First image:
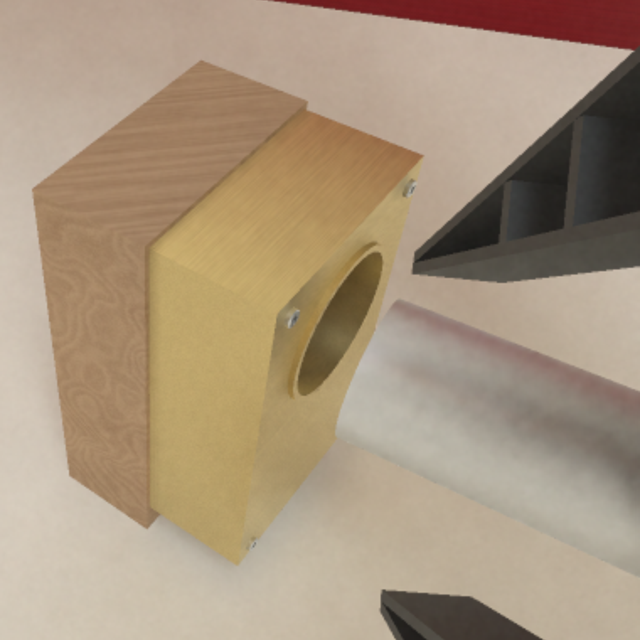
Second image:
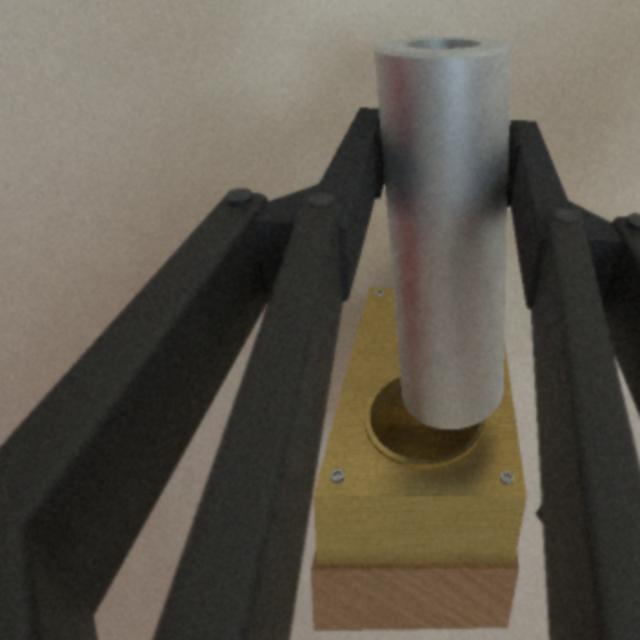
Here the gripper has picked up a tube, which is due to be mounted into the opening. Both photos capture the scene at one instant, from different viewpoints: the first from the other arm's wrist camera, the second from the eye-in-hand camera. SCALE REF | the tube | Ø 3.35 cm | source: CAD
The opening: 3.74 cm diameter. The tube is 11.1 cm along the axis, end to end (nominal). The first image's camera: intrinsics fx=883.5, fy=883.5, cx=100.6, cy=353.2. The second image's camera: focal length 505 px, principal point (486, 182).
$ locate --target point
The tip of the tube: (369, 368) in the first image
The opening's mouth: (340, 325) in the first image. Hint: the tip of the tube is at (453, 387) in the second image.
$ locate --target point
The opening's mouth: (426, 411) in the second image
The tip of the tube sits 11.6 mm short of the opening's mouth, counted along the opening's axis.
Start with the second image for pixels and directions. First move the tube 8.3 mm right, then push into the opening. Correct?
Not yet. That move goes the wrong way. Swing the tube's back end 6° right, pivoting on its leading end. Shift the tube 8.3 mm left. Then slide it straight in.
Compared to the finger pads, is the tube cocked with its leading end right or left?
right
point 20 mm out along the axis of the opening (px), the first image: (421, 365)
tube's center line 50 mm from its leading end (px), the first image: (607, 470)
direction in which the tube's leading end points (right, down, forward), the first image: [-0.83, -0.40, 0.40]
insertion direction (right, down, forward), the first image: [-0.77, -0.46, 0.44]
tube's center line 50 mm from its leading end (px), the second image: (449, 256)
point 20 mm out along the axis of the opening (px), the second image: (429, 365)
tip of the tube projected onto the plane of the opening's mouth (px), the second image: (450, 413)
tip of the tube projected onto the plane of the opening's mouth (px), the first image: (322, 345)
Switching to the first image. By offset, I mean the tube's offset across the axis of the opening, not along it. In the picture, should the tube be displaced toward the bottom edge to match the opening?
No
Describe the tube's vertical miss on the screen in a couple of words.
Too far down
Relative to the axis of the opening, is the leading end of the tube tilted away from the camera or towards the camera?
towards
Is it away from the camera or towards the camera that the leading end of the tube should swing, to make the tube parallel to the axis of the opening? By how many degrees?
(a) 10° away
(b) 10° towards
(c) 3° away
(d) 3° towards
c
